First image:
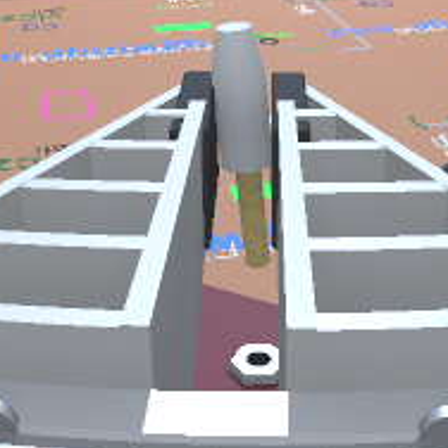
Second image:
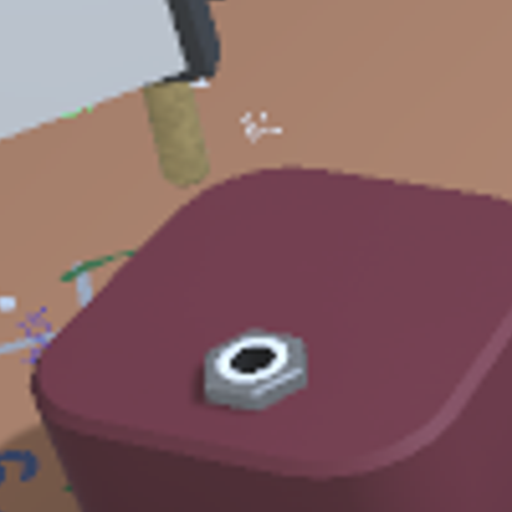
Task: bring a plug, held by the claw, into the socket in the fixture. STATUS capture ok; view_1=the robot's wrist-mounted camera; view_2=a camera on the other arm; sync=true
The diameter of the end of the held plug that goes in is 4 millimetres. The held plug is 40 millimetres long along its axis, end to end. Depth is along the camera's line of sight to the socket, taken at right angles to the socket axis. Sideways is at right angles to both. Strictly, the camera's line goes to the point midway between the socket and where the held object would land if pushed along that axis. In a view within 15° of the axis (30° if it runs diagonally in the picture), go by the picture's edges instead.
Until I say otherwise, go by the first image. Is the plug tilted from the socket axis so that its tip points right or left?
Right

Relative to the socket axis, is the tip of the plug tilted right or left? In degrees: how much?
5.1° right

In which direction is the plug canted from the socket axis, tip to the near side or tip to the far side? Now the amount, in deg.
3.0° to the near side

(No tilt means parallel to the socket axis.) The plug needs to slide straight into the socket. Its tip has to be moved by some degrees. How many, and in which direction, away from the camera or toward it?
3.0 degrees, away from the camera.

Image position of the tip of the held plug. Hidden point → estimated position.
[258, 264]

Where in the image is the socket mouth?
[258, 359]

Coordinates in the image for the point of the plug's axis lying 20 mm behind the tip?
[246, 151]

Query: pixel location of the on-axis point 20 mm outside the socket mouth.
[258, 263]

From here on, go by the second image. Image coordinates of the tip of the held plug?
[187, 178]

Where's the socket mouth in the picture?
[252, 359]

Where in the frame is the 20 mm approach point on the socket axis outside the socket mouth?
[197, 180]

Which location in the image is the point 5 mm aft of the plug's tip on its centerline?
[175, 125]

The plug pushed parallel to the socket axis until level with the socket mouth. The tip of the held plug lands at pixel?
[244, 360]

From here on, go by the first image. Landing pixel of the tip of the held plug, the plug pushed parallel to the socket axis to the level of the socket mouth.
[258, 361]
